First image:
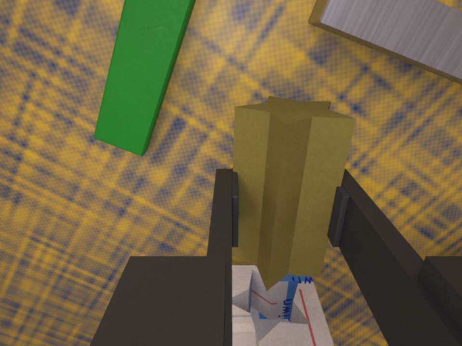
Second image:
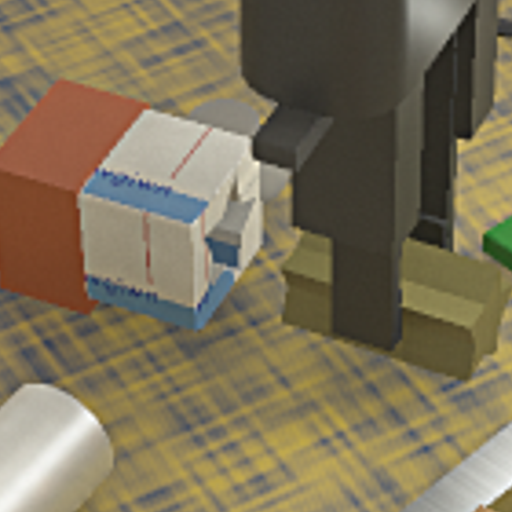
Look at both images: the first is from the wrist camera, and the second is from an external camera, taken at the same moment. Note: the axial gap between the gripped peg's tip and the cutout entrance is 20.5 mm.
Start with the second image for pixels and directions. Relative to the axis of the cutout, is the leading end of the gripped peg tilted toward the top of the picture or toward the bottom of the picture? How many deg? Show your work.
Leading end at (302,264)
30 mm back along its center line: (415,300)
If it were straight, that would be at (416,298)
The difference has a component of 1.9 px toward the bottom of the picture
At about 4.2 px/mm, that's 1.9 / 4.2 = 0.5 mm
Its tail end leans asin(0.5 / 30) = 1° that way, so its leading end points toward the top of the picture
Answer: Up, 1°

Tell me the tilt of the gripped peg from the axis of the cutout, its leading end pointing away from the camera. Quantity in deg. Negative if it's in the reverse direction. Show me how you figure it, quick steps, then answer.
If it were straight, the gripped peg would be seen about 71° from end-on
It's seen about 70° from end-on
Its tail end leans 71 - 70 = 1° nearer to the camera, so its leading end points further from the camera
Answer: 1
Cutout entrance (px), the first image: (269,300)
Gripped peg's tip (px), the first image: (275,255)
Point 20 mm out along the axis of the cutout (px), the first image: (272,259)
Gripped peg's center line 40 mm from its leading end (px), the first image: (290,142)
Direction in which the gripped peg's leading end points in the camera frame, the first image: [-0.02, 0.89, 0.45]
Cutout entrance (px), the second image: (228,236)
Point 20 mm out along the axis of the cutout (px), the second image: (302,258)
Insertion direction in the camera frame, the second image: [-0.91, -0.27, 0.30]
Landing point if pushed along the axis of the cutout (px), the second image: (226,241)
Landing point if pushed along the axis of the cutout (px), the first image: (271,298)

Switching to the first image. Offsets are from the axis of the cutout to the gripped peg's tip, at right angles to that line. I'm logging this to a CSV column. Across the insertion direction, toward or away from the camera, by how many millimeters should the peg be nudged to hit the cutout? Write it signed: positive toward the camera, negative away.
1.2

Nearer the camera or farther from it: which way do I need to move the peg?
Nearer the camera.
